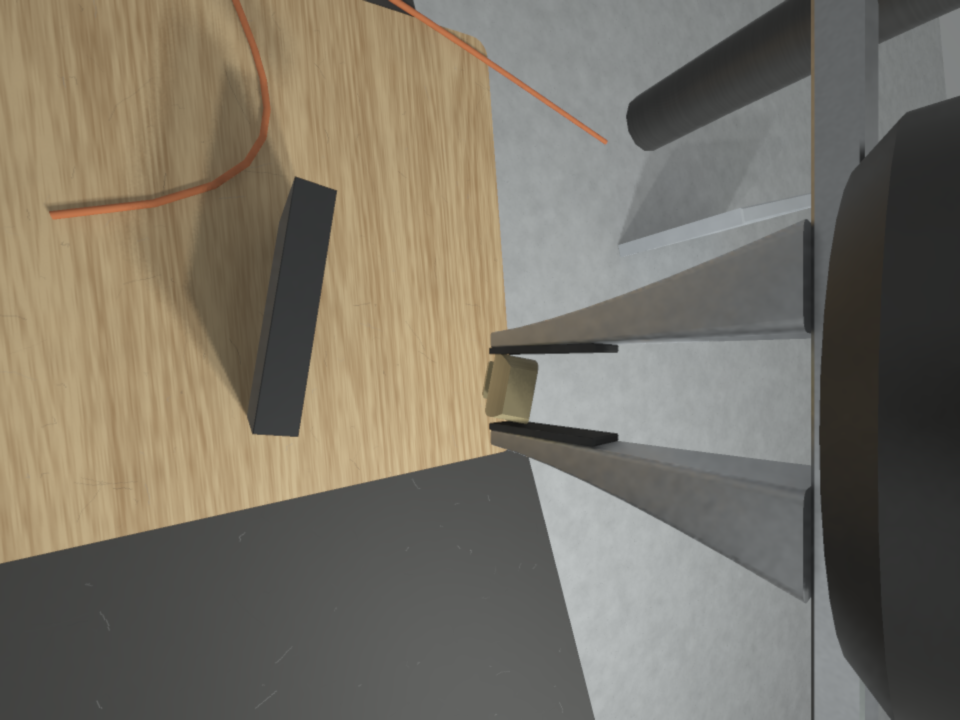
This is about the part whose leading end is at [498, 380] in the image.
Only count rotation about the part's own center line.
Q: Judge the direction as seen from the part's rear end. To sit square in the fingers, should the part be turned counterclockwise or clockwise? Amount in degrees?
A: counterclockwise, 11 degrees
